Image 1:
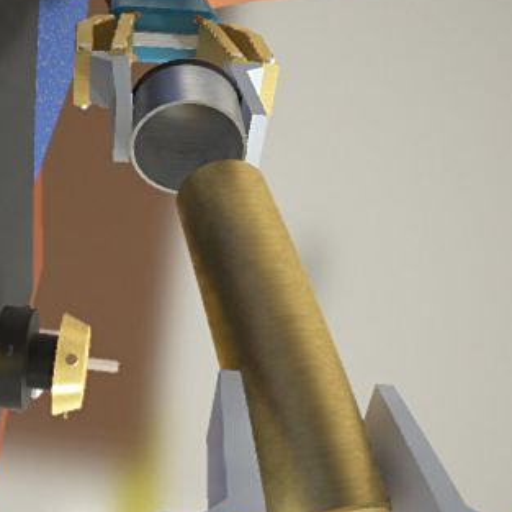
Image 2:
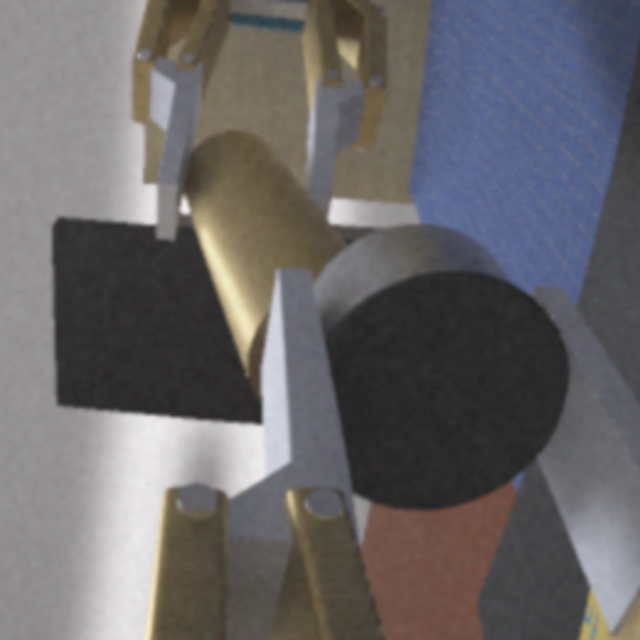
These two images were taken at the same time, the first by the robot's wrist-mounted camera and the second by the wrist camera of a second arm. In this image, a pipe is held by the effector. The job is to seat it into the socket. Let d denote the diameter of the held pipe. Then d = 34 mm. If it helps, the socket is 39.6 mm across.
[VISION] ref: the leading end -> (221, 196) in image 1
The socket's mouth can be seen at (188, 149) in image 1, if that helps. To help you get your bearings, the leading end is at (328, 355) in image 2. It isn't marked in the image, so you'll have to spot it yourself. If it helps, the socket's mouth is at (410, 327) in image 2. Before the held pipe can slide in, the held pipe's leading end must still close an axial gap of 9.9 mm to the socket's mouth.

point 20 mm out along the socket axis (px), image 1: (191, 184)
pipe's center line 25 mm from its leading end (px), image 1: (239, 245)
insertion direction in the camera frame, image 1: [0.01, -0.80, 0.60]
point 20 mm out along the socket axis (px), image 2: (393, 286)
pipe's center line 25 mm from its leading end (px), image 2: (300, 304)
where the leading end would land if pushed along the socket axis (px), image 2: (333, 378)
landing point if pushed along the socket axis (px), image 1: (219, 179)

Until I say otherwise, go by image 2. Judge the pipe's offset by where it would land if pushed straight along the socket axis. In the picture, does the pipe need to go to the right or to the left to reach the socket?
It needs to go to the right.

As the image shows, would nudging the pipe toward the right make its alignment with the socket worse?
No

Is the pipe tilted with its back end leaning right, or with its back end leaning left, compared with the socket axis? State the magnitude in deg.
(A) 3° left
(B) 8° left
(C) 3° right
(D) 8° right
B

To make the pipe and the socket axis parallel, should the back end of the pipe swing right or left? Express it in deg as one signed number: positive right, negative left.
8

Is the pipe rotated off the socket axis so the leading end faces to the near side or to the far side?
far side

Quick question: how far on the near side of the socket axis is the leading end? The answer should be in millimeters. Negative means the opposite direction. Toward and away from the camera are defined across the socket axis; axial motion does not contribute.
-6

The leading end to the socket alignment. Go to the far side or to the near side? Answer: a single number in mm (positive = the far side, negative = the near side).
-6
